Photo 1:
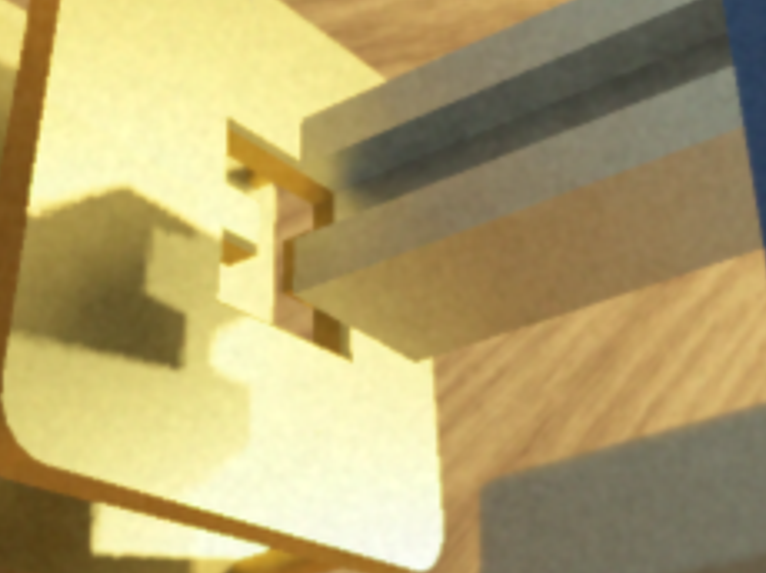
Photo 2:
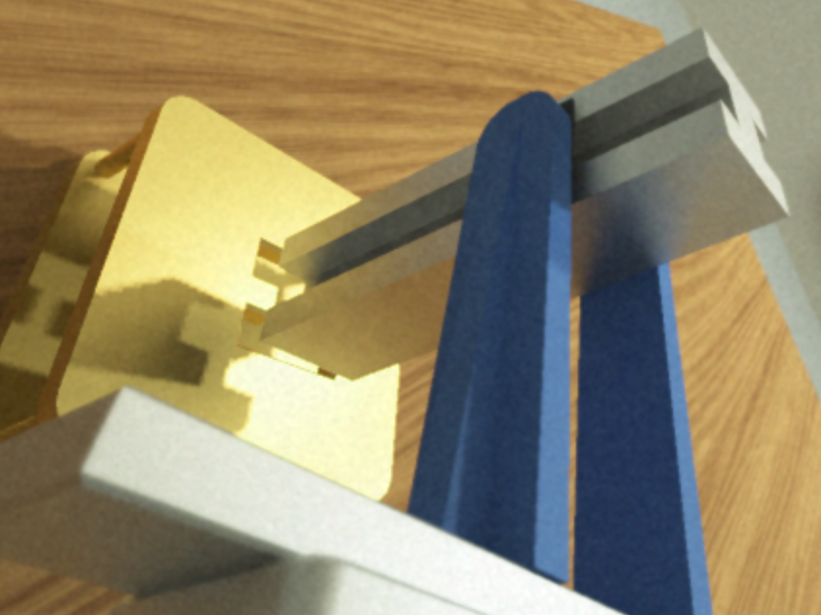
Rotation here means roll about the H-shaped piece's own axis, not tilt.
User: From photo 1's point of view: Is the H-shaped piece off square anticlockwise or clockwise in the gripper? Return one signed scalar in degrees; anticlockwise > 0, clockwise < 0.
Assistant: 6.2
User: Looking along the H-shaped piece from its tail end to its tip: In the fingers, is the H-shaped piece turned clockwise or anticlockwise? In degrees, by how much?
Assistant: anticlockwise, 6.2 degrees
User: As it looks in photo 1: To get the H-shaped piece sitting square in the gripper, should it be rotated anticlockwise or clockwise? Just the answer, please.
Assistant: clockwise
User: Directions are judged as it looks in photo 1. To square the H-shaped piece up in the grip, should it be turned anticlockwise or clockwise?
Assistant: clockwise
